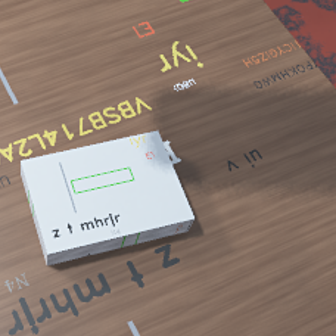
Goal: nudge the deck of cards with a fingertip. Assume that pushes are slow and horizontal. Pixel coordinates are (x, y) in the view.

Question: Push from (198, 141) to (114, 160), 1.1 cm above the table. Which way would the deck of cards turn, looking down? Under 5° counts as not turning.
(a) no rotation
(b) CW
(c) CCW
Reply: c
